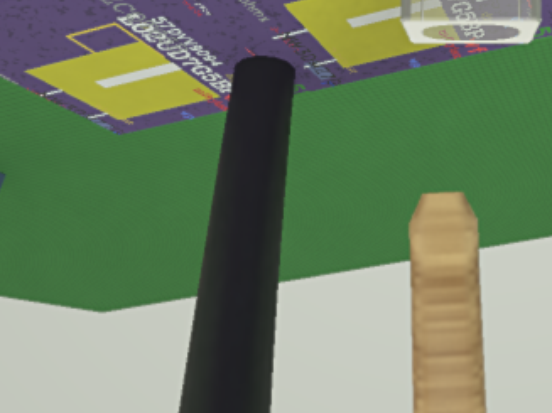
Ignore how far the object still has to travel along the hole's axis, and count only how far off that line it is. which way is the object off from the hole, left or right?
left
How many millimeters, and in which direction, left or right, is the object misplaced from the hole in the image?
4 mm, left
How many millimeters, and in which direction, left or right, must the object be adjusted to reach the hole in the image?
4 mm, right
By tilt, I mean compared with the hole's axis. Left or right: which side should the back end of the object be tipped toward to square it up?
Left
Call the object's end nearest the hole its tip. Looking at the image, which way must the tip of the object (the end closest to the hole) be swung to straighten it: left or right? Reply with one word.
right
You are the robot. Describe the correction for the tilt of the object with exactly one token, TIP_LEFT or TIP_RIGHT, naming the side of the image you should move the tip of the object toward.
TIP_RIGHT
